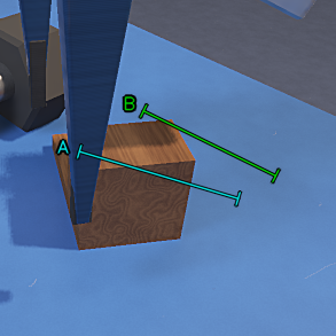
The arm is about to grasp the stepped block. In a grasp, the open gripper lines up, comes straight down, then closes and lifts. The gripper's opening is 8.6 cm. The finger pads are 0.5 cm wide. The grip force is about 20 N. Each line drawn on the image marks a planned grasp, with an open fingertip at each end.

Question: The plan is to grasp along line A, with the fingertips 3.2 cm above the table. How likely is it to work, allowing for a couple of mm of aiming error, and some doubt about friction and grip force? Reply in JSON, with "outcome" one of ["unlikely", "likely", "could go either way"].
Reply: {"outcome": "unlikely"}
